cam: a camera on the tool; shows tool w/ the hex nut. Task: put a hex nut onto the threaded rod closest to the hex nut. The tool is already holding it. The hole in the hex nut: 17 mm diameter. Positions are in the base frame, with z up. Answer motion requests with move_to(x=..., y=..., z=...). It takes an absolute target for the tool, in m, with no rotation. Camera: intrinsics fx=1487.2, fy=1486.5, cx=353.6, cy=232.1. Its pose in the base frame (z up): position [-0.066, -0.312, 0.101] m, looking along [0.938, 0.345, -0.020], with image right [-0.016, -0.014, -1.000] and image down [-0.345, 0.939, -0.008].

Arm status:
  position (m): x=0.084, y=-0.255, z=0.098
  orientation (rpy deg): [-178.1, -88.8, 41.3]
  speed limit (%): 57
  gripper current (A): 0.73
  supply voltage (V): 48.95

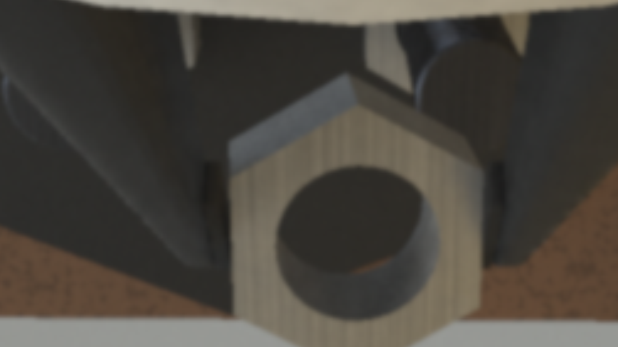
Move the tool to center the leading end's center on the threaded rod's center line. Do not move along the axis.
move_to(x=0.084, y=-0.259, z=0.081)
